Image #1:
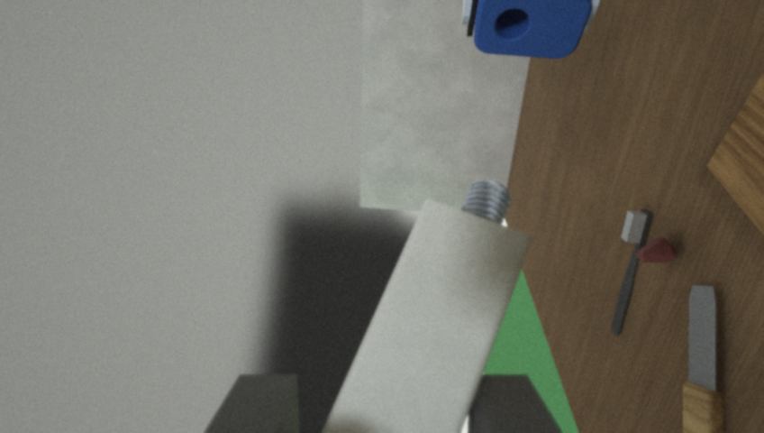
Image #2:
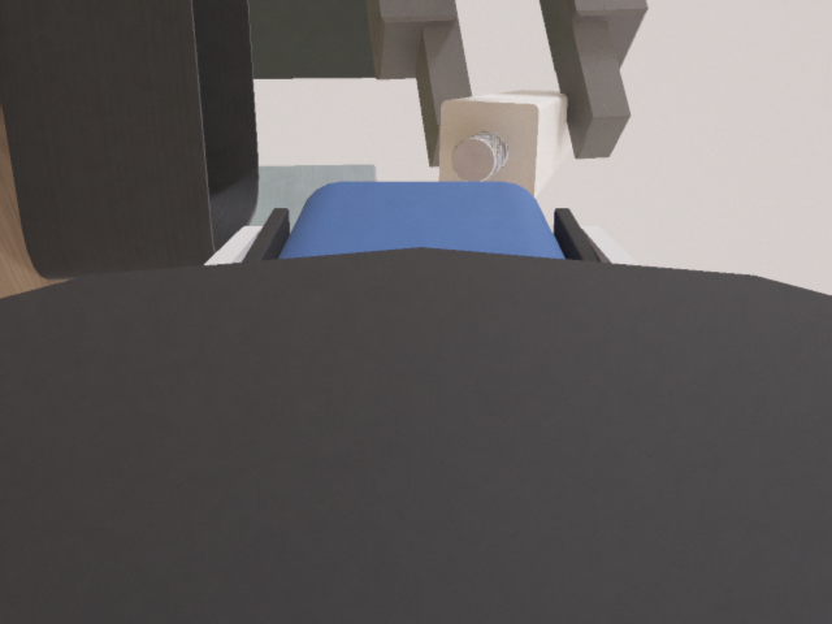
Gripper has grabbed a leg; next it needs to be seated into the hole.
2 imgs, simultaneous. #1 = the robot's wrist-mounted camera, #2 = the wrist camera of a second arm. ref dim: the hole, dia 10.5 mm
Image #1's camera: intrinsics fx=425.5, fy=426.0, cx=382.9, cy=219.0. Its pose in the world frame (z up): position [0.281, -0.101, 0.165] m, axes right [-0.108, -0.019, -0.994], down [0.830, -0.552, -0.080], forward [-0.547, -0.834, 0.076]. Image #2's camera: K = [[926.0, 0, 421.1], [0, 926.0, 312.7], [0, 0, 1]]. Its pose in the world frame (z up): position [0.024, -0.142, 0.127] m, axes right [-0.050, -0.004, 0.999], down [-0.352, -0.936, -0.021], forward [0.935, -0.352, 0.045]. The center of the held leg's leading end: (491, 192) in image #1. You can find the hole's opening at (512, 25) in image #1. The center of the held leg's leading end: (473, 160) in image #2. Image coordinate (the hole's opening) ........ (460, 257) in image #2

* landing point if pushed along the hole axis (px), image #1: (495, 23)
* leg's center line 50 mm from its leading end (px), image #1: (406, 401)
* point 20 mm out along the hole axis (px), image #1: (512, 64)
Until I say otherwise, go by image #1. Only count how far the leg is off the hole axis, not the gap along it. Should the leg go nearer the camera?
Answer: No
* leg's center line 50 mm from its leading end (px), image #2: (516, 136)
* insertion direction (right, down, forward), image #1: [0.16, -0.83, 0.54]
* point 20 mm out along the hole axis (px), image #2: (456, 221)
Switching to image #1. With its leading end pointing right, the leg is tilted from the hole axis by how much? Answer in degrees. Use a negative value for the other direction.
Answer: +17
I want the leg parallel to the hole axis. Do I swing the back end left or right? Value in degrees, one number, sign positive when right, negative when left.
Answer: +17
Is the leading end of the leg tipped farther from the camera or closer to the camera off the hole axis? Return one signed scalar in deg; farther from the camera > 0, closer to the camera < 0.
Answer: 0
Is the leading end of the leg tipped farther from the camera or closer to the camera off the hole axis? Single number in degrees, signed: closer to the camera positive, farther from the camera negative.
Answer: 0
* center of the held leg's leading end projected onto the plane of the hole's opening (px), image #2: (498, 255)
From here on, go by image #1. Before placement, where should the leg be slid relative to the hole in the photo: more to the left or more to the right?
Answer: It should be slid more to the right.
